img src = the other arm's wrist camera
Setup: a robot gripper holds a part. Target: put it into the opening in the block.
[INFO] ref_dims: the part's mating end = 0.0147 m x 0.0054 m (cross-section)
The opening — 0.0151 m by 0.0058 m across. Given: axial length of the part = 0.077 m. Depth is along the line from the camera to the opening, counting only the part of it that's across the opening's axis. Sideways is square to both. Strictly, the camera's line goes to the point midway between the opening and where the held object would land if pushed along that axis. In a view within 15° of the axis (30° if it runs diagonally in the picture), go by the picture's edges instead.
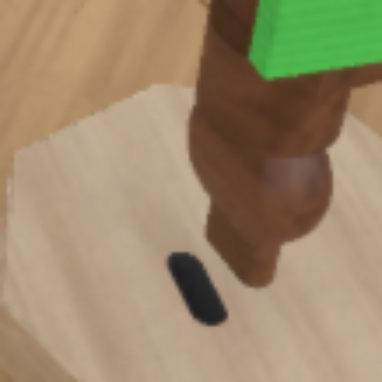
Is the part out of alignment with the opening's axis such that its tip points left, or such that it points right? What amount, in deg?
5 degrees right
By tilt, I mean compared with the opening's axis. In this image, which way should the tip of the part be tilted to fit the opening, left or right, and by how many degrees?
Left, 5 degrees
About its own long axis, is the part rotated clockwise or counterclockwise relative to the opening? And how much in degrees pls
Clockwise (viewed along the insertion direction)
7 degrees counterclockwise
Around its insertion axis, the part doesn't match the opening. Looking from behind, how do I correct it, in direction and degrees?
Clockwise by 7°
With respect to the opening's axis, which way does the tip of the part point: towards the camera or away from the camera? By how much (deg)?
2 degrees towards
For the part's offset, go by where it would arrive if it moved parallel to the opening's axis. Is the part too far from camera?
Yes
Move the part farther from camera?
No
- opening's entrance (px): [196, 288]
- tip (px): [238, 256]
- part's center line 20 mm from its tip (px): [258, 154]
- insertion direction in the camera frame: [-0.08, 0.75, 0.66]
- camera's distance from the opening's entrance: 27.3 cm
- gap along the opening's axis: 5.3 mm
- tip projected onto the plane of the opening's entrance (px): [230, 280]
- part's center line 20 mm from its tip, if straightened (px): [270, 160]
